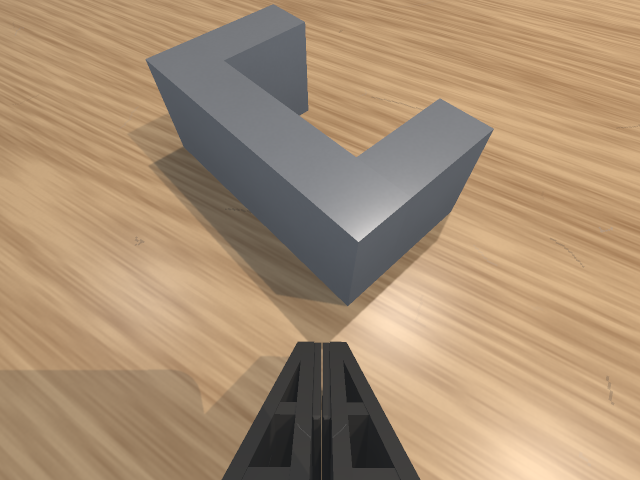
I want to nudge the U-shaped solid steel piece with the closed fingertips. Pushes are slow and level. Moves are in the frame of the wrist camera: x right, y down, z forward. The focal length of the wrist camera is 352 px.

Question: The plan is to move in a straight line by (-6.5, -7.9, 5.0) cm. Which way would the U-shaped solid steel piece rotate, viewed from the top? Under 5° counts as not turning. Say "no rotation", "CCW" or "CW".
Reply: no rotation

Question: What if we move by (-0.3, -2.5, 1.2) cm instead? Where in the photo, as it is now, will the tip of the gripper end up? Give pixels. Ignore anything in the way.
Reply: (308, 253)
